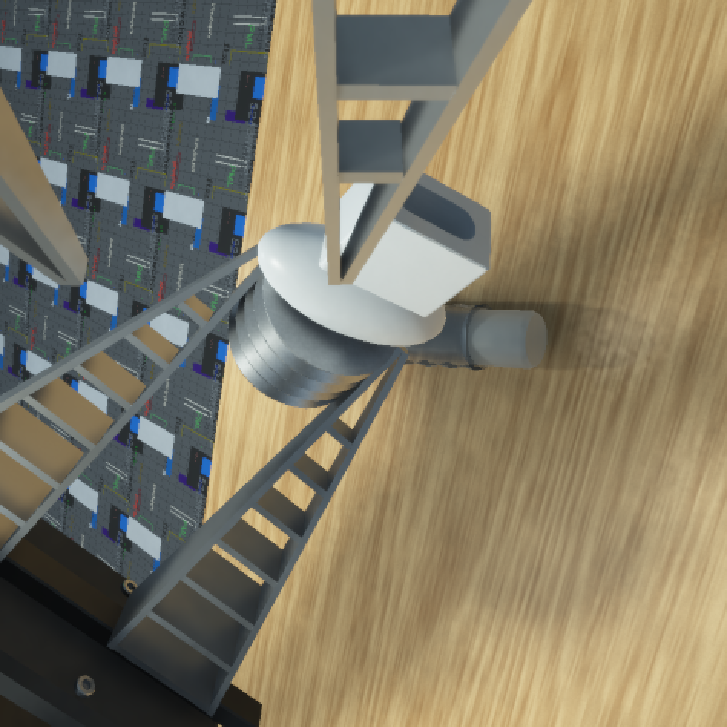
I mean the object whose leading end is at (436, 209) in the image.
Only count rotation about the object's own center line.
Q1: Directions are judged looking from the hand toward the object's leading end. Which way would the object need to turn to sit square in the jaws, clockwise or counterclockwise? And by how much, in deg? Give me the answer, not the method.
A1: counterclockwise, 19°
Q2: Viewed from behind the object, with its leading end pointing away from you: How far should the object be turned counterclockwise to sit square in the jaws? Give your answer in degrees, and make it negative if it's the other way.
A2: 19
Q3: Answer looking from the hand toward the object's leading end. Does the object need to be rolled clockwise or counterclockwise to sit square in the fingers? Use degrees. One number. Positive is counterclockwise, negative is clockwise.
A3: 19
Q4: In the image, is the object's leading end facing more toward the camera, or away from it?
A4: toward
